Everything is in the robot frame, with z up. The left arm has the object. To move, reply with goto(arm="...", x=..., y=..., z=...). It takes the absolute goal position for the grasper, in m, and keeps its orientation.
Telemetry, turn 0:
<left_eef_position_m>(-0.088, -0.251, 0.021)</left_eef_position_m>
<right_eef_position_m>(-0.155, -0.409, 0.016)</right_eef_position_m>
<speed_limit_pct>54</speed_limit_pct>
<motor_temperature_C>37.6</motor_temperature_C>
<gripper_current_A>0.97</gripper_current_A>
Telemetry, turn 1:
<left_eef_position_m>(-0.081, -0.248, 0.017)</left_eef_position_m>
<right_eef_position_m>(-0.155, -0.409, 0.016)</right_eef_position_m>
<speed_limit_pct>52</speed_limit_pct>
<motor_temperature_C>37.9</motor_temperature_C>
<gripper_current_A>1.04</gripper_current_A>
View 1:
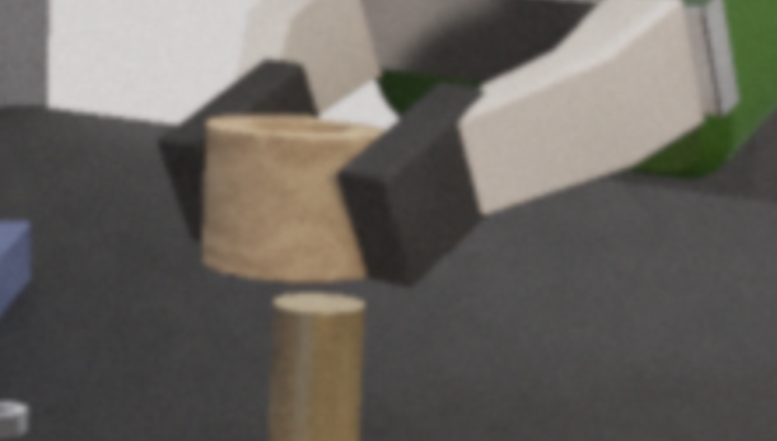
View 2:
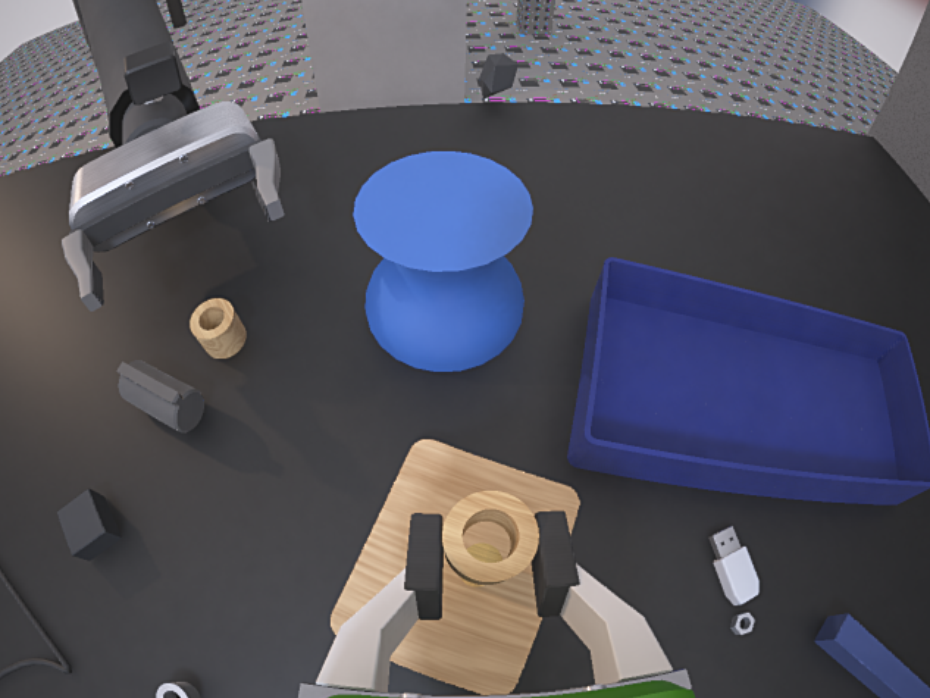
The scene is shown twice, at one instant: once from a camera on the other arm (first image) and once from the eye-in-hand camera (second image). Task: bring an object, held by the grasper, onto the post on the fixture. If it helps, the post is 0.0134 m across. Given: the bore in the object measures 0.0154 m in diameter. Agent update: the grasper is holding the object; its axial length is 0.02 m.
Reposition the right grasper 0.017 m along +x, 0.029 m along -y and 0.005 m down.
goto(arm="right", x=-0.138, y=-0.438, z=0.011)
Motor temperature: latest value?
37.9 C
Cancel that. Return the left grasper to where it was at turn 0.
goto(arm="left", x=-0.088, y=-0.251, z=0.021)
